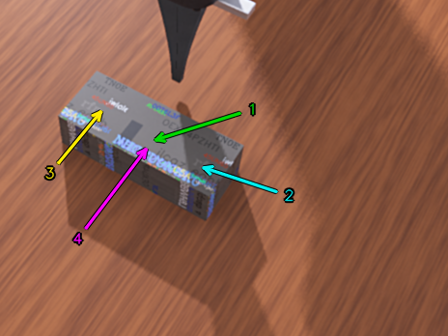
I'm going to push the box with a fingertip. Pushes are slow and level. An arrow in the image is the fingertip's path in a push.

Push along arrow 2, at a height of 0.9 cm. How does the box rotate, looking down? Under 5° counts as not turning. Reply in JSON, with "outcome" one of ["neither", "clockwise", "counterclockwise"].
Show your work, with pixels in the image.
The push goes from (276, 191) to (204, 167).
In the image, it goes mostly left.
The center of mass is at (149, 144). Projected to the push's height, it's at (149, 149).
The push's line passes through the center of mass.
Pushing left, through the center of mass, slides it with almost no turn.
Answer: {"outcome": "neither"}
